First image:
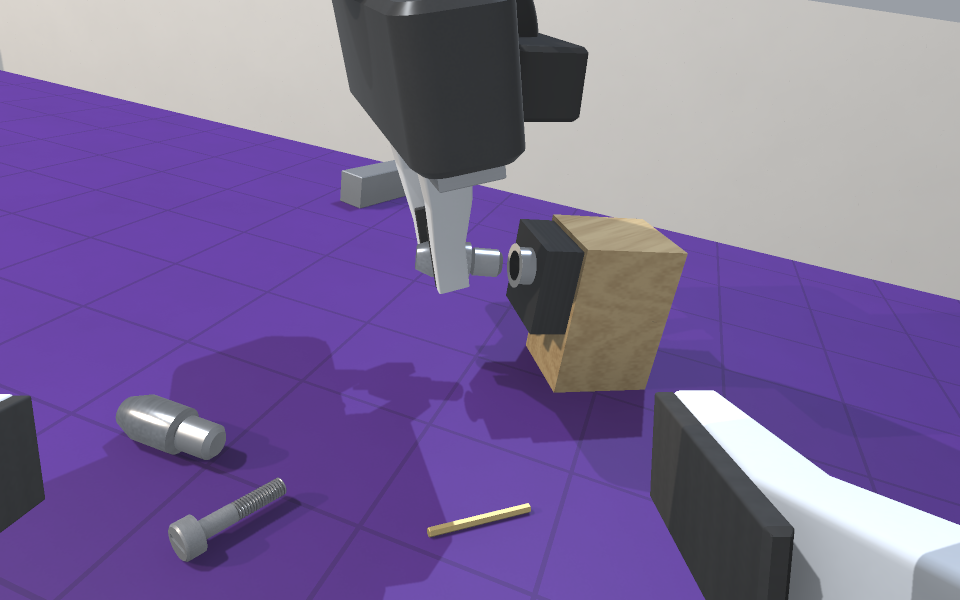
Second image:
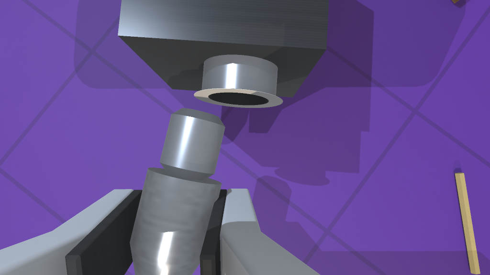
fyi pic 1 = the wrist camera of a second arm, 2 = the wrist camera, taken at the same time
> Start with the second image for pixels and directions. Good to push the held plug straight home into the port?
No. Tilt the held plug's back end 8 degrees right, pivoting on its tip. Move the held plug 8 mm right and 4 mm to the near side. Then slide it straight in.
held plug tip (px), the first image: (500,263)
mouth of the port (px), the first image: (514,265)
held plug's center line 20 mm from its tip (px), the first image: (454,259)
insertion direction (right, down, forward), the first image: [0.96, 0.02, 0.28]
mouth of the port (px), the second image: (238,99)
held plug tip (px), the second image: (200,113)
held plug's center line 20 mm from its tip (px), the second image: (179,203)
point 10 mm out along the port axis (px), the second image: (235,146)
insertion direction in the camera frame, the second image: [0.07, -0.99, 0.08]
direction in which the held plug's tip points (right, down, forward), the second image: [0.22, -0.97, 0.06]
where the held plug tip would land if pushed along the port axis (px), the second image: (201,99)
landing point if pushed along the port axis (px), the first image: (507,263)
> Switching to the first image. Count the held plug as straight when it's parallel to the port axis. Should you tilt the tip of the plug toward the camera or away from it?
away
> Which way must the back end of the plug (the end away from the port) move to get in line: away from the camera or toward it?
Toward it
